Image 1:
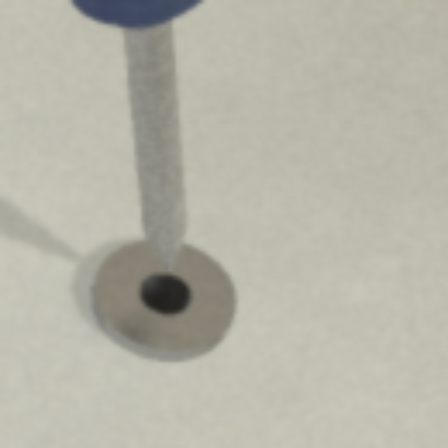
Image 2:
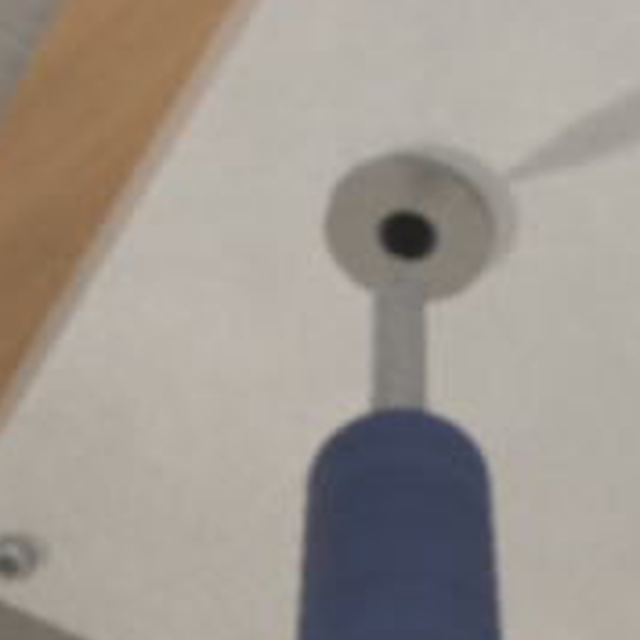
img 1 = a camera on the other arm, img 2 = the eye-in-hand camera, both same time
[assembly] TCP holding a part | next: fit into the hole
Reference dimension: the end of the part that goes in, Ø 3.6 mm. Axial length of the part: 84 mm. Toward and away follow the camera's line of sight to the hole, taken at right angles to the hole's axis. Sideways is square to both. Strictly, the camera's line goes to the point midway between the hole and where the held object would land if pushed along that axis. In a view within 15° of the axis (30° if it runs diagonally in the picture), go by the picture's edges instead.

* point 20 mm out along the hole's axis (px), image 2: [353, 422]
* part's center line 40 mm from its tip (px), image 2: [399, 567]
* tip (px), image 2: [398, 260]
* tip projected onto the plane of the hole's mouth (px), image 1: [159, 295]
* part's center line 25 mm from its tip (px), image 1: [149, 45]
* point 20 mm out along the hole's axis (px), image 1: [223, 135]

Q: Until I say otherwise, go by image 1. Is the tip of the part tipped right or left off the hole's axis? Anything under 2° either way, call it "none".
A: right

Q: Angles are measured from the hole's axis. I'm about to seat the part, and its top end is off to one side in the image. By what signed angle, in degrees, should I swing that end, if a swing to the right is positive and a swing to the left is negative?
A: 16°
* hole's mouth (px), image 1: [165, 294]
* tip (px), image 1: [169, 270]
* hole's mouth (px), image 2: [407, 236]
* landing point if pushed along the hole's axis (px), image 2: [406, 230]

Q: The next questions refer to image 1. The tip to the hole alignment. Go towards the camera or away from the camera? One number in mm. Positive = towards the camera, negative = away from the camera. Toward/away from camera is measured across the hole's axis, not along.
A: -0.4
